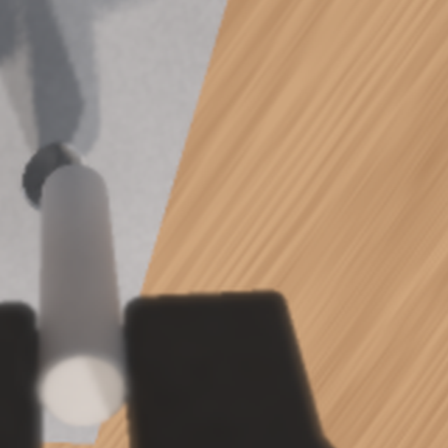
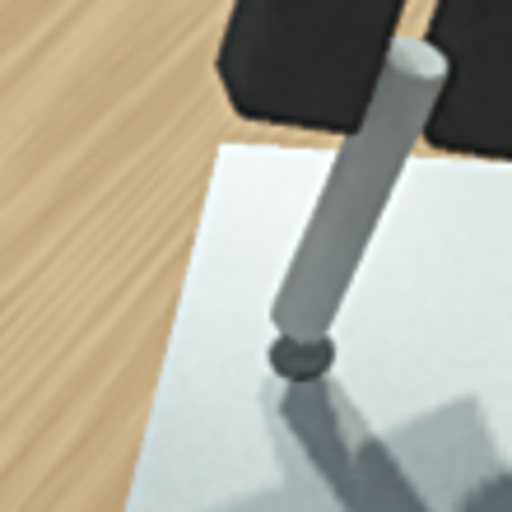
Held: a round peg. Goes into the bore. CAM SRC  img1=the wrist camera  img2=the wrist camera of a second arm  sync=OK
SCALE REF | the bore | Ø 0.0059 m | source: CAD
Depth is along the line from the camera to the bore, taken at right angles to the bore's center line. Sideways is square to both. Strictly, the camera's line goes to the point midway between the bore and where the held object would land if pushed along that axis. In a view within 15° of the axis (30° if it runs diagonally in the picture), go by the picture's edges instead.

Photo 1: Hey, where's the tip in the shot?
(74, 193)
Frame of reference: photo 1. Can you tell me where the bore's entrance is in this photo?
(54, 177)
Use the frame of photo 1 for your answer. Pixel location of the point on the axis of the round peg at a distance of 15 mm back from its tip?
(78, 277)
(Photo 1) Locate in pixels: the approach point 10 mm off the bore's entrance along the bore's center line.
(104, 214)
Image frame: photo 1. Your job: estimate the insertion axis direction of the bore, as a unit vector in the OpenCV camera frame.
[-0.43, -0.39, 0.81]
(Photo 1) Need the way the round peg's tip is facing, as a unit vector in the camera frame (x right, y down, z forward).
[-0.03, -0.50, 0.87]
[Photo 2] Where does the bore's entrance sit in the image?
(301, 353)
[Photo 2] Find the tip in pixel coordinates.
(298, 322)
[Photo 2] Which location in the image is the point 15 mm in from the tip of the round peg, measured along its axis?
(354, 195)
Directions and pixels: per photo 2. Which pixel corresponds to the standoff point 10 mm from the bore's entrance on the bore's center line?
(293, 278)
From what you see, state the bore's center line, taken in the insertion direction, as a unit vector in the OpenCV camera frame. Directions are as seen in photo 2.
[-0.01, 0.64, 0.77]
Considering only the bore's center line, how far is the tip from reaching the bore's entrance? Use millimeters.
4.2 mm
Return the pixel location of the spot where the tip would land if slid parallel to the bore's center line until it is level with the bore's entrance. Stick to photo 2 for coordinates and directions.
(301, 353)
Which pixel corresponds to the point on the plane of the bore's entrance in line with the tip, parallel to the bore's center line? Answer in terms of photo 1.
(54, 178)
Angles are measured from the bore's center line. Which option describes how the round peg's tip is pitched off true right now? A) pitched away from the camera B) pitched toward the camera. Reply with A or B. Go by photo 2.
B
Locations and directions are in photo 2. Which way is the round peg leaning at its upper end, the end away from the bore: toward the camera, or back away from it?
Back away from it
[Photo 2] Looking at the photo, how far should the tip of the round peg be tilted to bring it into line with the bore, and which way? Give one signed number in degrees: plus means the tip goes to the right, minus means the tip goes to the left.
23°
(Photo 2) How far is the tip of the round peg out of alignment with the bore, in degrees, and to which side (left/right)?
23 degrees, left
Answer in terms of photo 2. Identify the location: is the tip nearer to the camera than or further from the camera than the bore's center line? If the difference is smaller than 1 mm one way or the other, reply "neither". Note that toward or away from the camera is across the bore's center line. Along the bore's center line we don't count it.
neither
